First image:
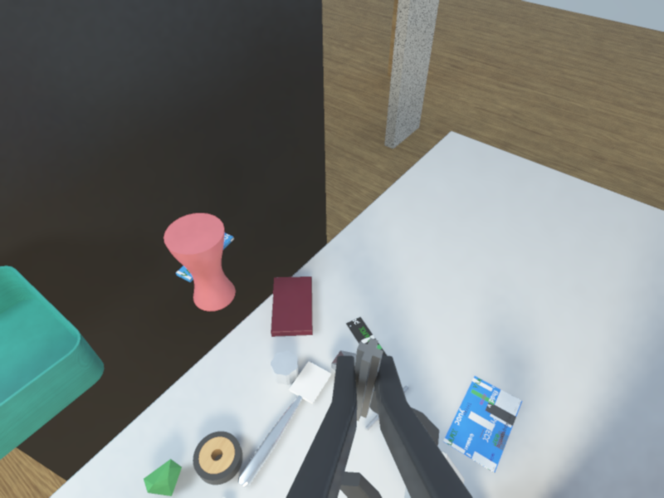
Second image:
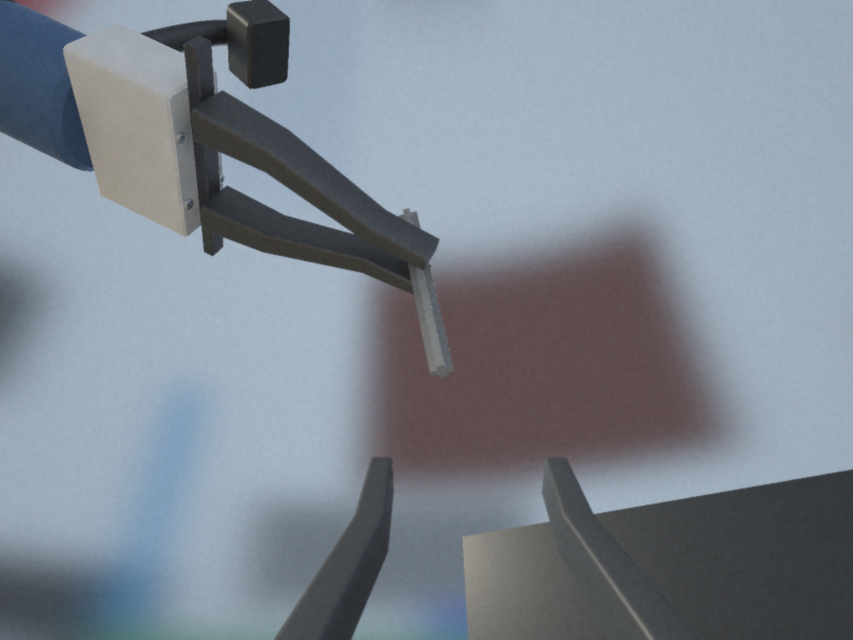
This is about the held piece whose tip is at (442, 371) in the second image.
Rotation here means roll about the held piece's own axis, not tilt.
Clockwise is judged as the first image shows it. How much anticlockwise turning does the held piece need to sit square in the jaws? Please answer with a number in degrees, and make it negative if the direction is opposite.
23.3
